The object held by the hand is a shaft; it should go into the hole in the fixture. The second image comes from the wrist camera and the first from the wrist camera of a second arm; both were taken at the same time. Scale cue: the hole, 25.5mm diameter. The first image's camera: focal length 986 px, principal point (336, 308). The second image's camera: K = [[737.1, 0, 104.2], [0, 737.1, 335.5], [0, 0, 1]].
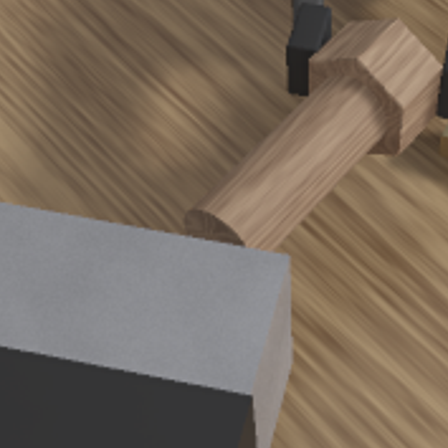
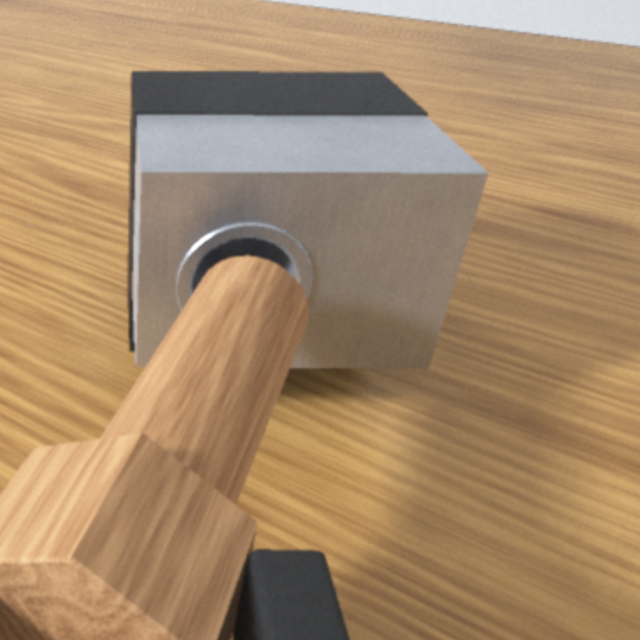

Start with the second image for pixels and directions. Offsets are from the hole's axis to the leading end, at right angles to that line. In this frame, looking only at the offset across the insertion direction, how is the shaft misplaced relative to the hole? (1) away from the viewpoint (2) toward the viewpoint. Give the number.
2
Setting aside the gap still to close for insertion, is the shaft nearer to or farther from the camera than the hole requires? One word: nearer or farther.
nearer
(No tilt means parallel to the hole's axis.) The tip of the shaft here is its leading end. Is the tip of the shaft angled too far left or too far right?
Too far right
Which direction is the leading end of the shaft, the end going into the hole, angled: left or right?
right
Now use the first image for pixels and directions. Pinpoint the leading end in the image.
(218, 244)
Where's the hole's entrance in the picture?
(201, 296)
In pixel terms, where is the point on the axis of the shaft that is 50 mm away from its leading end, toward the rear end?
(320, 142)
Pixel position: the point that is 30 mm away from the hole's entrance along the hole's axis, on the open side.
(228, 213)
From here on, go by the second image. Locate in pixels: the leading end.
(251, 306)
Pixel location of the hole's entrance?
(244, 286)
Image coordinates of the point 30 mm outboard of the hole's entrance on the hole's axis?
(264, 357)
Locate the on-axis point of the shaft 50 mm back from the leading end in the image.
(177, 451)
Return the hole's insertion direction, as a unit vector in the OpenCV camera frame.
[0.01, -0.56, 0.83]
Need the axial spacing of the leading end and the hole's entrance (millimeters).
16 mm
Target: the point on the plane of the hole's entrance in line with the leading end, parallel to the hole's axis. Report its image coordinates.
(241, 272)
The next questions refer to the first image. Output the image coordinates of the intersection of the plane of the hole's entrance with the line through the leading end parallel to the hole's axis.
(203, 289)
